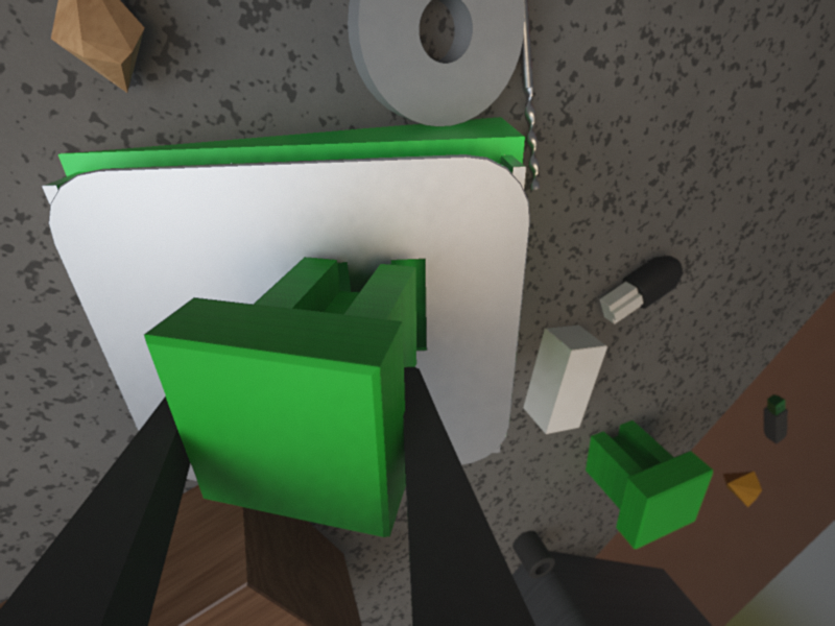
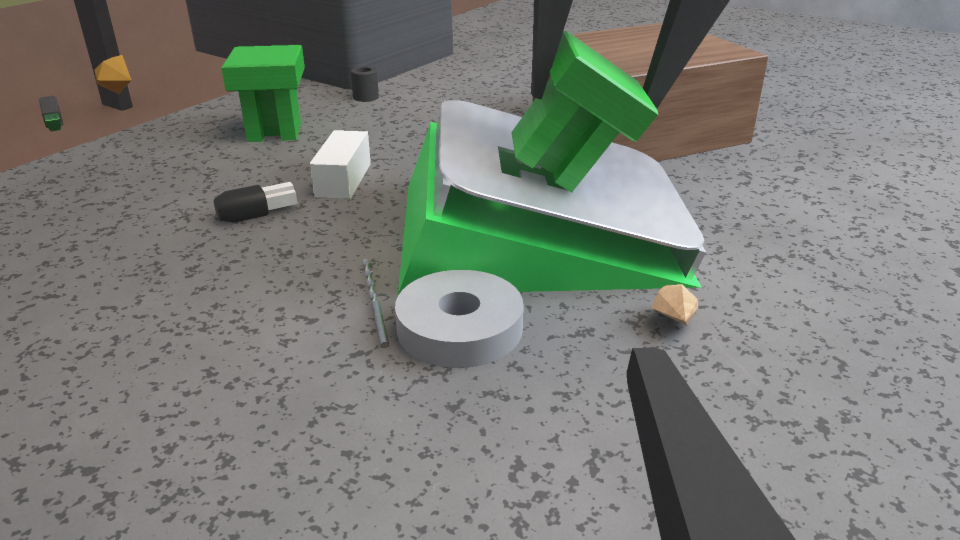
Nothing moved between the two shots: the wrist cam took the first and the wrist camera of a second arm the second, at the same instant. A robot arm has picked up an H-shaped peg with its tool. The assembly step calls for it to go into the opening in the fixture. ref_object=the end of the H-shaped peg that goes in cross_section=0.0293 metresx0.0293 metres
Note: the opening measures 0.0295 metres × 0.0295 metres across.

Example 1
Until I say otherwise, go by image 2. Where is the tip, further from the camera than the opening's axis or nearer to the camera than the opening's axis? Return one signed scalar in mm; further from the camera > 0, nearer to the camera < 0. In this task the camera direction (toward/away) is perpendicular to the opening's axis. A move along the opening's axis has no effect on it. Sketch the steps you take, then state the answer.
Image 2: tip at (540, 161), opening at (531, 167)
Image 1: tip at (362, 312), opening at (373, 309)
Let g be the gap along the axis, d the offset away from image 2's camera, and s the offset to the right in image 2
s ≈ 3.0 mm
In image 2 it looks 3.7 mm out along the axis: 0.93 g + 0.36 d = 3.7
In image 1 it looks 0.7 mm out along the axis: 0.5 g + 0.86 d - 0.11 s = 0.7
Solving: g = 4.5 mm, d = -1.4 mm
So: -1.4
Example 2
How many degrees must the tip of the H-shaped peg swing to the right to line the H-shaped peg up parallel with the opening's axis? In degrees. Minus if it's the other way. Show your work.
Tip at (540, 161)
30 mm back along its center line: (582, 105)
If it were straight, that would be at (564, 97)
The difference has a component of 20.2 px to the right
At about 2.4 px/mm, that's 20.2 / 2.4 = 8.4 mm
Its back end leans asin(8.4 / 30) = 16° that way, so its tip points to the left
So: +16
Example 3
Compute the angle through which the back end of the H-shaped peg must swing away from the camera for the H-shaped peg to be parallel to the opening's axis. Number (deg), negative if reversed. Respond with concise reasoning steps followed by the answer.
If it were straight, the H-shaped peg would be seen about 70° from end-on
It's seen about 75° from end-on
Its back end leans 75 - 70 = 5° further from the camera, so its tip points nearer to the camera
So: -5
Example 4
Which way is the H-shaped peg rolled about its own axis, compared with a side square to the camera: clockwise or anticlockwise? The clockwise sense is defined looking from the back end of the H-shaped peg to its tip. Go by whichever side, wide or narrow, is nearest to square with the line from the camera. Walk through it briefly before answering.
Across its tip, its midline runs from (513, 144) to (567, 178)
Square to the camera, that would run from (514, 141) to (567, 182)
So it's rolled about 18° anticlockwise
So: anticlockwise
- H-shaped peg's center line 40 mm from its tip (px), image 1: (294, 414)
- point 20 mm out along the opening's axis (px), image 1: (371, 351)
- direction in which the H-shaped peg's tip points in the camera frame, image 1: [0.23, -0.50, 0.84]
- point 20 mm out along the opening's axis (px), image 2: (546, 125)
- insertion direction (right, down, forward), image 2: [-0.29, 0.82, 0.49]
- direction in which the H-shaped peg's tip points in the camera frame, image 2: [-0.56, 0.72, 0.41]
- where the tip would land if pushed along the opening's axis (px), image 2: (537, 170)
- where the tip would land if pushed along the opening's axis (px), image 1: (363, 304)
